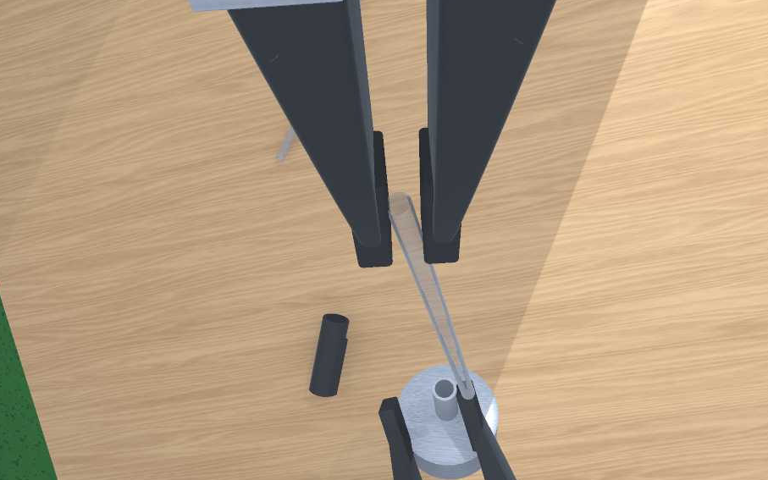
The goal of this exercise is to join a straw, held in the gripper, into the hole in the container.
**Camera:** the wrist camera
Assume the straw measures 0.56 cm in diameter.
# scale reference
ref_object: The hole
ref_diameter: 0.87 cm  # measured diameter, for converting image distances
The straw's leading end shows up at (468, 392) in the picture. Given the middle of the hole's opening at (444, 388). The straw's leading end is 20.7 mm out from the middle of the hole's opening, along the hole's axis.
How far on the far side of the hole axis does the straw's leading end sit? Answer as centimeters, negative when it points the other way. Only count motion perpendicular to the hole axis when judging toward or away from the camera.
-1.0
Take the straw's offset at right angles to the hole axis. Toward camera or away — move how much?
10 mm away from the camera.
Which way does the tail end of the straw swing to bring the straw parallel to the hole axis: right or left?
Right
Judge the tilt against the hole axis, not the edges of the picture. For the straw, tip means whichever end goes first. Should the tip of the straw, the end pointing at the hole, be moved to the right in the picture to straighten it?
No
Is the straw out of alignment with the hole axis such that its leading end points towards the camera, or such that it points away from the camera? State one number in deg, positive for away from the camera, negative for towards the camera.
5.6
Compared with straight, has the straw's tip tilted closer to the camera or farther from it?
Farther from the camera.
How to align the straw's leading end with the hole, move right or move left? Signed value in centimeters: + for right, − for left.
-1.0
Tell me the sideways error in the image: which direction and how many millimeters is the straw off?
Right, 10 mm
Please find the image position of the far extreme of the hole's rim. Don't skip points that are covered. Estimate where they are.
(443, 379)
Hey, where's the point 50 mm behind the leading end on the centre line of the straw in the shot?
(455, 359)
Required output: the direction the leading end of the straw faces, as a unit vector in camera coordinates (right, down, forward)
[0.20, 0.45, 0.87]
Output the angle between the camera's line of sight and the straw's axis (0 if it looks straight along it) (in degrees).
14.2°
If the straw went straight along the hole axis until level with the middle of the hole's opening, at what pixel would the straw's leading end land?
(468, 408)
